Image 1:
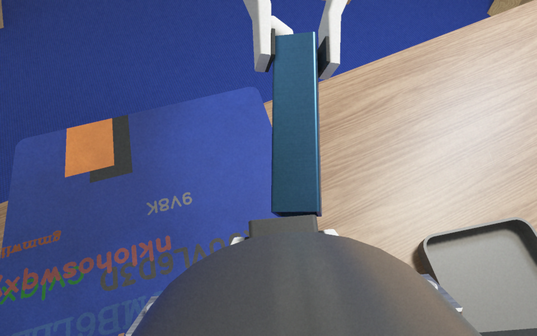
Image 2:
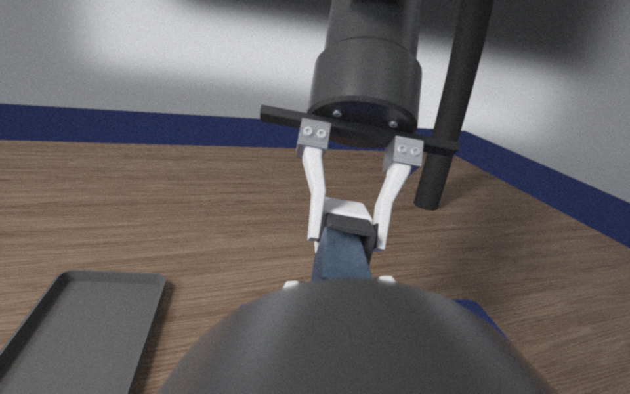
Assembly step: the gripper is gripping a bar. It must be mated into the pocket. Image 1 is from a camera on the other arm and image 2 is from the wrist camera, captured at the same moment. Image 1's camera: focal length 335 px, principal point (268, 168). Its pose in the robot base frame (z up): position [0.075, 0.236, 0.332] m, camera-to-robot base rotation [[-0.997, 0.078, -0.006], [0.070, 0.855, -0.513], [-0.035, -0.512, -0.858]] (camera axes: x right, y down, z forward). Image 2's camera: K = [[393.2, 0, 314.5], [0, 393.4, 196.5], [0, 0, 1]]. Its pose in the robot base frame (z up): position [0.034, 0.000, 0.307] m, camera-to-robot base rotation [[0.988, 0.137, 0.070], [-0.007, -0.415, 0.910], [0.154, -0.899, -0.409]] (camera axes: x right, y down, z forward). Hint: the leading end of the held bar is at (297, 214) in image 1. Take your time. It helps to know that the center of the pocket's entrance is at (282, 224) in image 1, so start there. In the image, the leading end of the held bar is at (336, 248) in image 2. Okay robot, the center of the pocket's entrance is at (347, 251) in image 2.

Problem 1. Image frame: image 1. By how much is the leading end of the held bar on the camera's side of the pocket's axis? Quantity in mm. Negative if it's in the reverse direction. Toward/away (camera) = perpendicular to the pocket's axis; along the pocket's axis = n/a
1
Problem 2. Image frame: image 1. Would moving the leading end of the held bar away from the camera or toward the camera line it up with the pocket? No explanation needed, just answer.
away
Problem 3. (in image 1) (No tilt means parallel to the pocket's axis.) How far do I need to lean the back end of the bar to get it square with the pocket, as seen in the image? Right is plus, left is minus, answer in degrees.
-6°
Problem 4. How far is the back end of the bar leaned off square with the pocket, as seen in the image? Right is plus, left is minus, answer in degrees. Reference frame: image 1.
6°
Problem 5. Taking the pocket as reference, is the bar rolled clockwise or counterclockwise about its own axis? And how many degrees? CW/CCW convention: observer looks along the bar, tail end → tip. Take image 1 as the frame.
clockwise, 8°
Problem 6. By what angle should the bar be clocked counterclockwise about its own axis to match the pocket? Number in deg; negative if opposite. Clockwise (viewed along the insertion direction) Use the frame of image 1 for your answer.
8
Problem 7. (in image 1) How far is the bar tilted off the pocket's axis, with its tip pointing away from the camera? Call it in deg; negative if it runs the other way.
7
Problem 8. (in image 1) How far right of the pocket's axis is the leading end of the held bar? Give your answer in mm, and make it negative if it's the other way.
7
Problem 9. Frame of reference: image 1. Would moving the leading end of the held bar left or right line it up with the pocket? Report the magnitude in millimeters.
left, 7 mm
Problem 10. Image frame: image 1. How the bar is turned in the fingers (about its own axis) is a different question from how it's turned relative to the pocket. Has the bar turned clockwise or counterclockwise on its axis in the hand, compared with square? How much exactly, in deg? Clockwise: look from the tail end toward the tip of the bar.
clockwise, 22°
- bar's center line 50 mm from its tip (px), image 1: (296, 106)
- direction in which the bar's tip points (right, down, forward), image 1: [-0.01, 0.97, -0.25]
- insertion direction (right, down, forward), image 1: [0.08, 0.93, -0.36]
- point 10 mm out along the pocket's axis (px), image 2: (350, 258)
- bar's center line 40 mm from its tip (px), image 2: (338, 272)
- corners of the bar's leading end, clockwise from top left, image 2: (325, 225), (360, 237), (348, 271), (313, 259)
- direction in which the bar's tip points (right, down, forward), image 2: [0.04, -0.13, 0.99]
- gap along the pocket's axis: 3 mm
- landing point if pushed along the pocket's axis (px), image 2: (336, 246)
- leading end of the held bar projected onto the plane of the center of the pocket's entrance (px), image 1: (298, 221)
